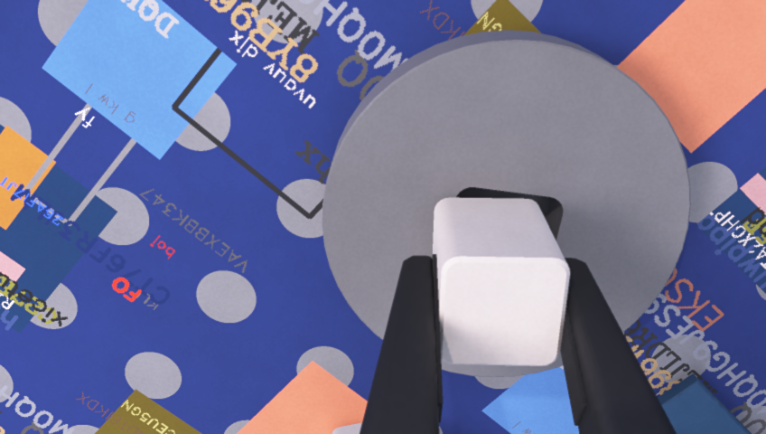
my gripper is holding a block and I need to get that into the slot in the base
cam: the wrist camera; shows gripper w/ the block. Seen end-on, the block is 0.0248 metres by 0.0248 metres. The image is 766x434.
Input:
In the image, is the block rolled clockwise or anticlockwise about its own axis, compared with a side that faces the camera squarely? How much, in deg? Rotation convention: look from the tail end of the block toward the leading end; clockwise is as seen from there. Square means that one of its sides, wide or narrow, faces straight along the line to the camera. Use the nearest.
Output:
17 degrees clockwise
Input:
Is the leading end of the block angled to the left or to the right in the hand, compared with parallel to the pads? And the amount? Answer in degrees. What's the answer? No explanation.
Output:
0 degrees
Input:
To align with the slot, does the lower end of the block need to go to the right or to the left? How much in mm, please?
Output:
4.2 mm right
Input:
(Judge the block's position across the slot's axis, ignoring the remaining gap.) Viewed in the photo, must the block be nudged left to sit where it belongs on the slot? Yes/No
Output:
No
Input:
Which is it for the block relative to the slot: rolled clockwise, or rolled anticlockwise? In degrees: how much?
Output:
7 degrees anticlockwise
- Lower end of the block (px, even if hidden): [484, 244]
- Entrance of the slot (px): [501, 241]
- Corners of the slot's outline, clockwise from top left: [457, 185], [566, 199], [542, 294], [440, 281]
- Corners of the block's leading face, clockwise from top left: [438, 199], [536, 200], [528, 287], [434, 286]
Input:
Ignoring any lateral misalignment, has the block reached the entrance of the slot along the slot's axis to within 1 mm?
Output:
Yes
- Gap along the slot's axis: 0.1 mm
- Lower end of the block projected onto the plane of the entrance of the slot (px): [484, 244]
